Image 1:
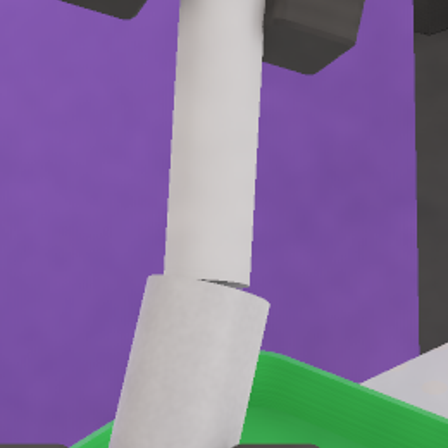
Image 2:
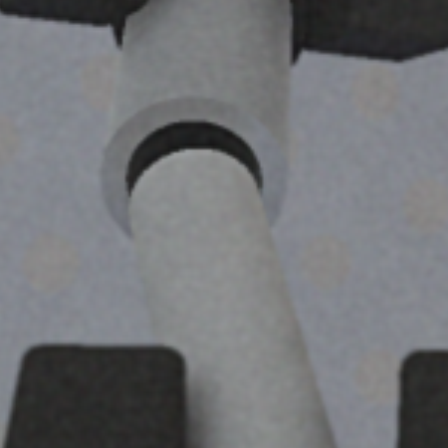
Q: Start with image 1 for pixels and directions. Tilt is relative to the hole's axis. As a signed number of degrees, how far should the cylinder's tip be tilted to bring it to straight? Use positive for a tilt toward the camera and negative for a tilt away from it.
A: +3°
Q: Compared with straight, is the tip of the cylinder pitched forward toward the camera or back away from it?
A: The tip is pitched back away from the camera.
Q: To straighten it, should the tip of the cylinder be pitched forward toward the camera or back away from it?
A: The tip should be pitched forward toward the camera.
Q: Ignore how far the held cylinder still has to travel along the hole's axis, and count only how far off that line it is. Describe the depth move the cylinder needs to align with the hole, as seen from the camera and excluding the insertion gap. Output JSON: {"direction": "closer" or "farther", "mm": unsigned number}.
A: {"direction": "closer", "mm": 1}
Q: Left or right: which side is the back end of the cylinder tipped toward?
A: Left
